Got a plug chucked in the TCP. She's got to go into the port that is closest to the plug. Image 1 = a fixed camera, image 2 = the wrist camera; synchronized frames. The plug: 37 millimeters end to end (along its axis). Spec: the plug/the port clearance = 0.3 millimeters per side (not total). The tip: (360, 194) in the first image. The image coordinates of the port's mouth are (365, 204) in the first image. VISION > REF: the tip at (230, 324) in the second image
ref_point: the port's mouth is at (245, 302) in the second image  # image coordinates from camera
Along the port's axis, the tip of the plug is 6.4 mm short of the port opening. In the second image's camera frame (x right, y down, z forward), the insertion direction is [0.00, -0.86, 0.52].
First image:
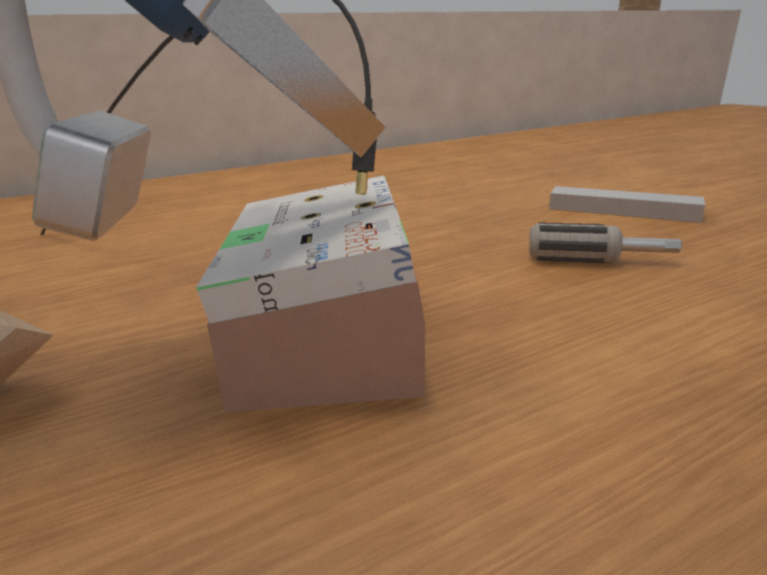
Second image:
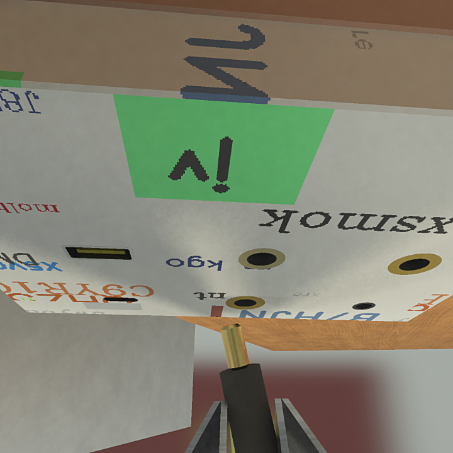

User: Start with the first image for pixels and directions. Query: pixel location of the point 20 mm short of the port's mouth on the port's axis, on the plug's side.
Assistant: (357, 163)

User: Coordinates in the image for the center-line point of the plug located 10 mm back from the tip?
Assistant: (362, 173)

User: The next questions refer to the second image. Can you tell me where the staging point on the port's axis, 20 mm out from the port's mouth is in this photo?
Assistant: (247, 381)

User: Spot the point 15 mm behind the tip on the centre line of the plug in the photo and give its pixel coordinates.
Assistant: (243, 385)

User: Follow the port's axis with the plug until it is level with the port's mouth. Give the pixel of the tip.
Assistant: (230, 301)

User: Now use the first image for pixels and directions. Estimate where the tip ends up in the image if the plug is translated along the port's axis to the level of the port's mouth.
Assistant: (363, 207)

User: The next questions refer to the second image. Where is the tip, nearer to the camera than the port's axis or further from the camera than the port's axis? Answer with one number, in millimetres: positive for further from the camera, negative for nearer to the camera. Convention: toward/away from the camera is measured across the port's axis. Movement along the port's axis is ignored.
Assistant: -2

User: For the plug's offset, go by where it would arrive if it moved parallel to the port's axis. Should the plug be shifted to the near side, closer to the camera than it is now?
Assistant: No

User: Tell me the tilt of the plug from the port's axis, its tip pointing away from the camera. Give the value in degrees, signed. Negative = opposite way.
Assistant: -19

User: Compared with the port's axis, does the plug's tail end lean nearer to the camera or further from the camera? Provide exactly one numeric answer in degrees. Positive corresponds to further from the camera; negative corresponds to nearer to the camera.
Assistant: 19

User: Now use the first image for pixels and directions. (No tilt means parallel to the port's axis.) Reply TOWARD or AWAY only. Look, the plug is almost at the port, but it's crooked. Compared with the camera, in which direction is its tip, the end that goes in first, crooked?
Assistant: TOWARD

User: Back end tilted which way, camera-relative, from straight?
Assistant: Away from the camera.
